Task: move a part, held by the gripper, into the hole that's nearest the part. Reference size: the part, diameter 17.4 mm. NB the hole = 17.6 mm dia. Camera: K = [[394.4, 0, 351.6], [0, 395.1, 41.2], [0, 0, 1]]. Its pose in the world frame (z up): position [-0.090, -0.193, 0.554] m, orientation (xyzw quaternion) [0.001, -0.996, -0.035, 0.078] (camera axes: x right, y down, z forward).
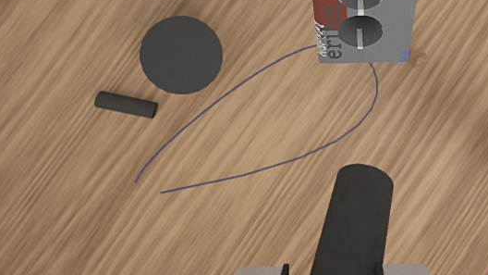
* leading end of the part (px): (364,181)
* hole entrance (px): (360,31)
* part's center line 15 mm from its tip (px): (355,230)
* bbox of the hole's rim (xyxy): [337, 15, 382, 46]
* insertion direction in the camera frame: [-0.02, -0.74, 0.68]
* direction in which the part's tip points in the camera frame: [0.20, -0.60, 0.78]
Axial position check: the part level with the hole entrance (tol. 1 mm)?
no
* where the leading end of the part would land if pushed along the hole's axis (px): (359,41)
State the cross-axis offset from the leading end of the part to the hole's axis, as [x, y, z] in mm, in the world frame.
[0.2, -4.2, 3.9]
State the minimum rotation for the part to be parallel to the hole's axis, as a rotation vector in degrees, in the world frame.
[-8, -10, 10]
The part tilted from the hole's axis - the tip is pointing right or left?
right
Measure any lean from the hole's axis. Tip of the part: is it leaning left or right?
Right.
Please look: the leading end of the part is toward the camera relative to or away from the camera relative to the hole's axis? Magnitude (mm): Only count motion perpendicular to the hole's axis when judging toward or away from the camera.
6 mm away
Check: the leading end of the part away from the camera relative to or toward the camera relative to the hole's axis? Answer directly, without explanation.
away
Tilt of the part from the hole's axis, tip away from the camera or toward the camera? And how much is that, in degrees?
11 deg away
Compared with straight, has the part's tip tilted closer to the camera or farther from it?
Farther from the camera.
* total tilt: 16 deg
